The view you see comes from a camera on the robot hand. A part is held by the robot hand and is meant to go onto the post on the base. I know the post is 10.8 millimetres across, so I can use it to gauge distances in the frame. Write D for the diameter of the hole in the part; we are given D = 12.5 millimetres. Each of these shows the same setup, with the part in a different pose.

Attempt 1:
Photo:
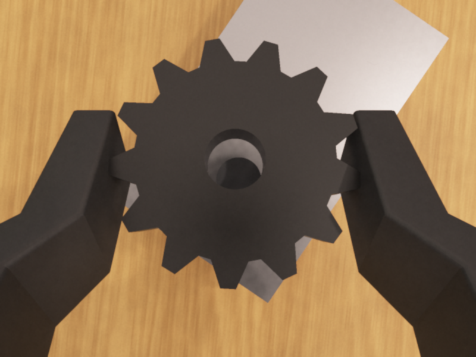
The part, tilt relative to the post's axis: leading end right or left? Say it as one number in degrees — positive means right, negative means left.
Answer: 0.2

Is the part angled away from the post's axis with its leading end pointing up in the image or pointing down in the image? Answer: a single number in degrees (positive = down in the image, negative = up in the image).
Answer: 7.0

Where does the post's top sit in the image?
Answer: (238, 179)

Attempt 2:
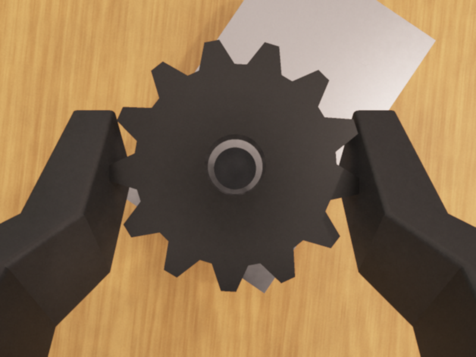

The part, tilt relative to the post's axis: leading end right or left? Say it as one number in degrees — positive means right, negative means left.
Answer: 0.0

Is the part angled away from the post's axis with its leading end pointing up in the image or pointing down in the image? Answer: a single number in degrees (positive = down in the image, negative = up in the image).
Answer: 0.0

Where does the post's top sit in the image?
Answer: (235, 168)

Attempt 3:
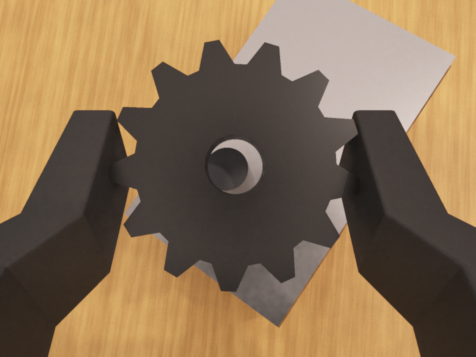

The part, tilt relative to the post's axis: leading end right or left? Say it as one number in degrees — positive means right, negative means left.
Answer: -7.1

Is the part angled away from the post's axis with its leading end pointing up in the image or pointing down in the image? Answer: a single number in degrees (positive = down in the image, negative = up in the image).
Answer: -9.4

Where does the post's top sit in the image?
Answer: (226, 168)

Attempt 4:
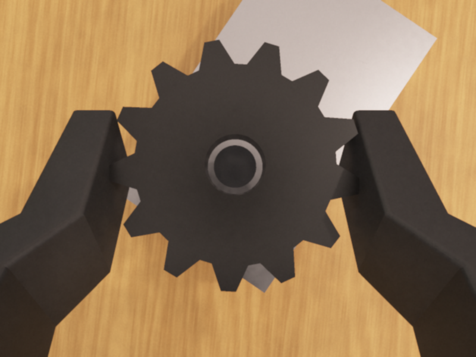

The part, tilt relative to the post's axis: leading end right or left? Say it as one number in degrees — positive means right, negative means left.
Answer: 0.0

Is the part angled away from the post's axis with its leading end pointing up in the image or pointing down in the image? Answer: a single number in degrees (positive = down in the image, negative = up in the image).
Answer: 0.1

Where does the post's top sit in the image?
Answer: (235, 166)

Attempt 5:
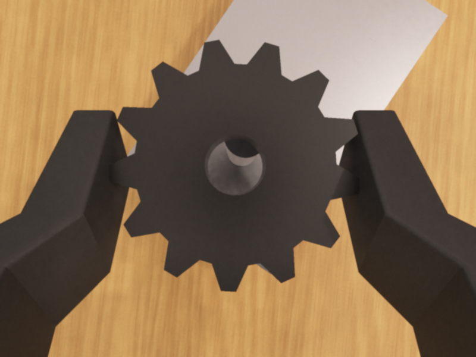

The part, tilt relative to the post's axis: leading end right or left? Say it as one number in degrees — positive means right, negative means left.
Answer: 0.0

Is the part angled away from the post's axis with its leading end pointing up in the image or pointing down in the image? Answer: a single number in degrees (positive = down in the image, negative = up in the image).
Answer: 0.0

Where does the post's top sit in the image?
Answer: (245, 136)

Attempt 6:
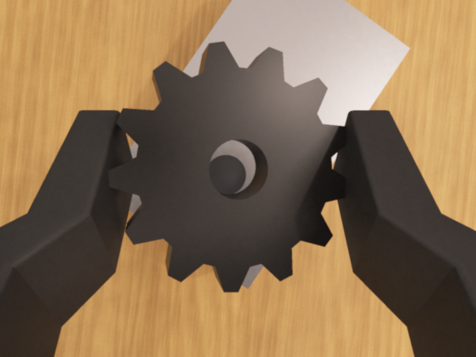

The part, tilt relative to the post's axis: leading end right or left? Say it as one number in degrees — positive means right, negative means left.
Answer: -8.3

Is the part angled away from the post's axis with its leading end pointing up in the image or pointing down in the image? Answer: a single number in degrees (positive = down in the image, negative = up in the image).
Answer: -3.4

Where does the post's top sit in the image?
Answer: (225, 175)

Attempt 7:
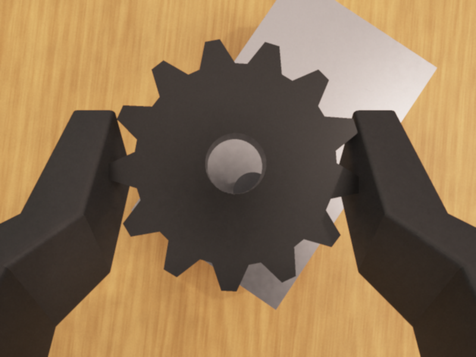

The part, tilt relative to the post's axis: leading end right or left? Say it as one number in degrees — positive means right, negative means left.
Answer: -1.1

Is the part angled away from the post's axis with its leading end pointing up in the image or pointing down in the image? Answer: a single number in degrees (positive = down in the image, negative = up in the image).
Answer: -0.8

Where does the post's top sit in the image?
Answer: (252, 191)

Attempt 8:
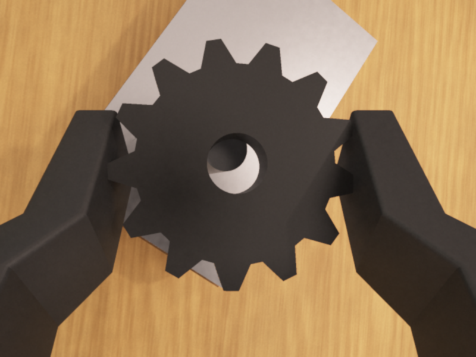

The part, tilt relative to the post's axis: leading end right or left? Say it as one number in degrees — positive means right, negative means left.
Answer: 8.7

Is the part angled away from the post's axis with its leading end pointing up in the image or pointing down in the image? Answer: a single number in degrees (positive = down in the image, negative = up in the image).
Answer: 0.7

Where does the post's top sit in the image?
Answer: (225, 148)
